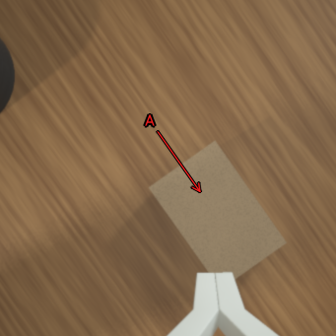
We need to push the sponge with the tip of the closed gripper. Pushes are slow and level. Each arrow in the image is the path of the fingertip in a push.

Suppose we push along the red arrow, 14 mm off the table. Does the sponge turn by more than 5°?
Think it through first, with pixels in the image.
The push goes from (157, 131) to (199, 191).
In the image, it goes mostly down.
The center of mass is at (216, 215).
The push's line passes through the center of mass.
Pushing down, through the center of mass, slides it with almost no turn.
Answer: No
